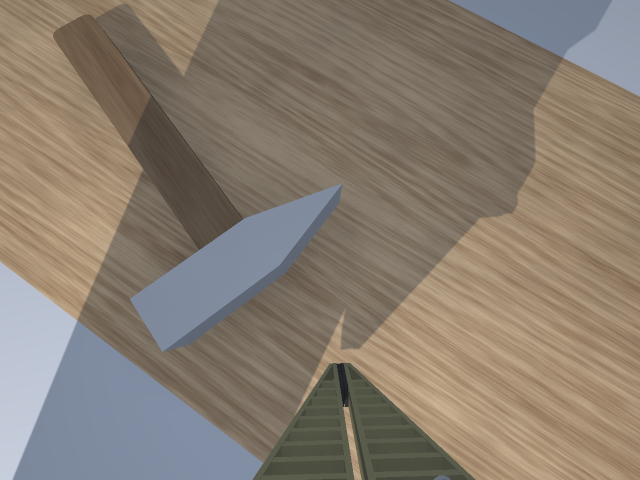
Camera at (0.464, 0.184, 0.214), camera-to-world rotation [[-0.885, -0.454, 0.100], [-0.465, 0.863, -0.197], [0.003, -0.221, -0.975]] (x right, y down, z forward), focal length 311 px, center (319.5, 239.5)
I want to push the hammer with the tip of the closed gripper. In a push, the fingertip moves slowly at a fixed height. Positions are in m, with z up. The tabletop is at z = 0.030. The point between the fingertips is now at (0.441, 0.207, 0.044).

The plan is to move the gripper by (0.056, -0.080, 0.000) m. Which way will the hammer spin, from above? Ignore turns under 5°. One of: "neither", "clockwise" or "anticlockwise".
anticlockwise

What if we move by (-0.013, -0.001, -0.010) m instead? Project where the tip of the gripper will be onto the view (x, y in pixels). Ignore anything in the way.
(361, 378)
